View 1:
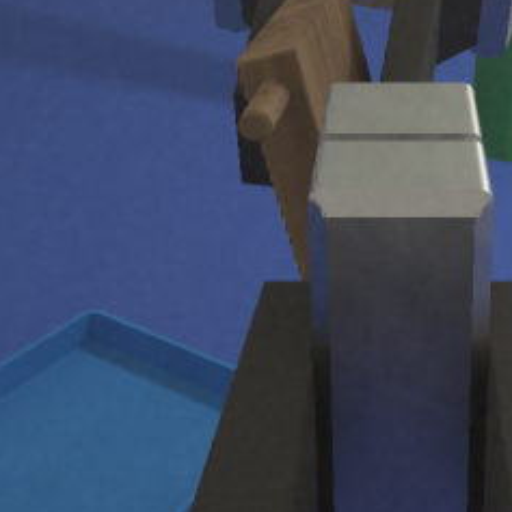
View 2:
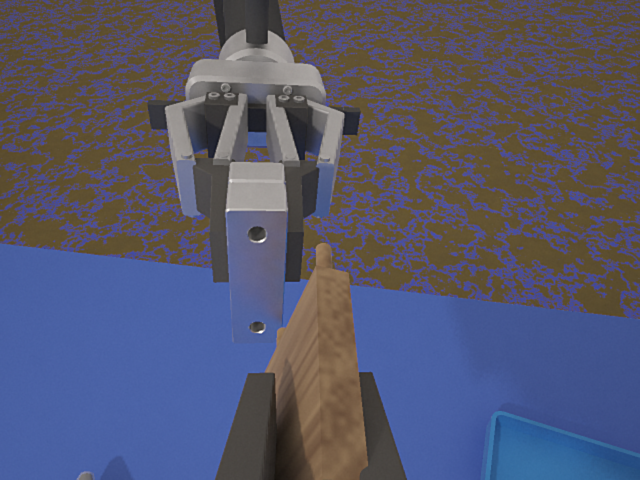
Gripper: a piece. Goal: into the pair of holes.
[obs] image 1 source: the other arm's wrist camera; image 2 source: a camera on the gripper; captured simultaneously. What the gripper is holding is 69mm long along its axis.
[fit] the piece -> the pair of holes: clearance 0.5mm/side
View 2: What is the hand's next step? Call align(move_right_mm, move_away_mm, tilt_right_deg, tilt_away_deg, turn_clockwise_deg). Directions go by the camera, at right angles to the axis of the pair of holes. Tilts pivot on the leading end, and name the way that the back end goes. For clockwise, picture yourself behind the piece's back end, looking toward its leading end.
align(-14.7, -0.2, 5, -3, -14)

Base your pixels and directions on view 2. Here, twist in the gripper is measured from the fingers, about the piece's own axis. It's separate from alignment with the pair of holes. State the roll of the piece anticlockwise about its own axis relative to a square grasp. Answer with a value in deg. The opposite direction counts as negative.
-19
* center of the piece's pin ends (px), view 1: [296, 265]
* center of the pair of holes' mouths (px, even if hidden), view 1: [400, 289]
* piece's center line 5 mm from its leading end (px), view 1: [302, 248]
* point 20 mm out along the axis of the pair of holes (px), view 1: [400, 215]
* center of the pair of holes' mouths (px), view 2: [257, 284]
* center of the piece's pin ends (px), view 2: [301, 292]
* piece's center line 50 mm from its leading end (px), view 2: [301, 440]
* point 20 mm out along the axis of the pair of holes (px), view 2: [257, 330]
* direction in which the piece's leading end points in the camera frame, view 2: [-0.02, -0.68, 0.74]
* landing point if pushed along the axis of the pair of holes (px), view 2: [300, 282]
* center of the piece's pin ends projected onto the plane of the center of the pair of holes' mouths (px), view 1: [293, 284]

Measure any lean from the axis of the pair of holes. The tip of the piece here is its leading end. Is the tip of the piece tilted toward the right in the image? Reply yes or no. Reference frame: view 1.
no

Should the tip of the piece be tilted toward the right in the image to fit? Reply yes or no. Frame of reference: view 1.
yes
